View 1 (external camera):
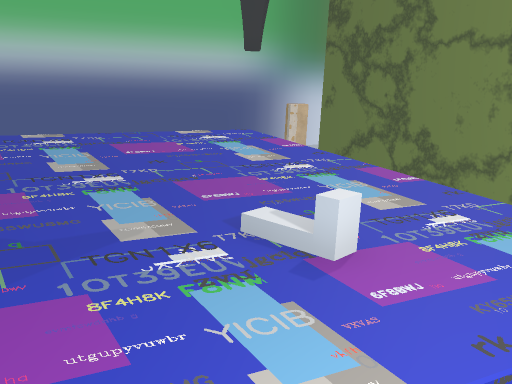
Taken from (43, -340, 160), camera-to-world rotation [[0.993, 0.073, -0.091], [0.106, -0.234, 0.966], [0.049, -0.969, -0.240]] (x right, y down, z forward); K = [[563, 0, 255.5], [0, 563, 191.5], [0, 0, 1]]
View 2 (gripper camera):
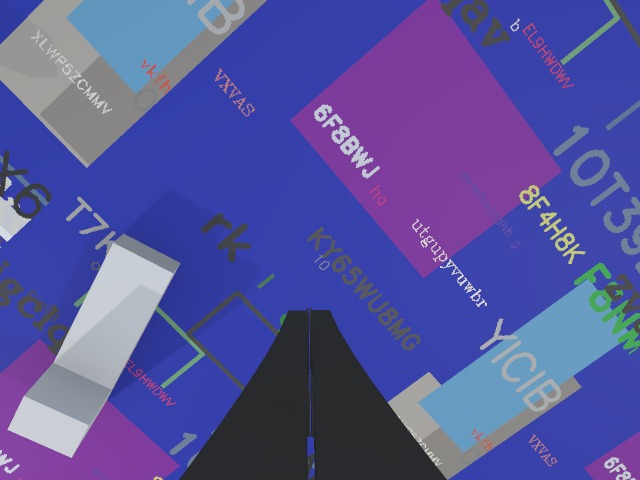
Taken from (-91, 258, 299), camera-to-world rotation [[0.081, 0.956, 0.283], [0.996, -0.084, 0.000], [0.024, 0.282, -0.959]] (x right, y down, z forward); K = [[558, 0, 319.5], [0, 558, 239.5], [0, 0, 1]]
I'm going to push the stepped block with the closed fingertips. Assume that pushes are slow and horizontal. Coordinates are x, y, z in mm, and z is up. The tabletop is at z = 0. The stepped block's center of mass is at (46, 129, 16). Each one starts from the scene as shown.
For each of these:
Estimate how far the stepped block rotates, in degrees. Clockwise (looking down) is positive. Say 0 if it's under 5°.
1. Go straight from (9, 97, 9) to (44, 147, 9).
41
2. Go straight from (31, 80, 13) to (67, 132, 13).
-41
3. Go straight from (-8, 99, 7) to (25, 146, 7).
28
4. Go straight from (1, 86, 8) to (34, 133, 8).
22
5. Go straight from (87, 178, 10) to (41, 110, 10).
30
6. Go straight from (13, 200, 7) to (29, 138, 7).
-30
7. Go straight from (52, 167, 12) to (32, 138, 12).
-27
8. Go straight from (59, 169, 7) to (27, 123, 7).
-44
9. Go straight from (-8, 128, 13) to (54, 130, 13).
22
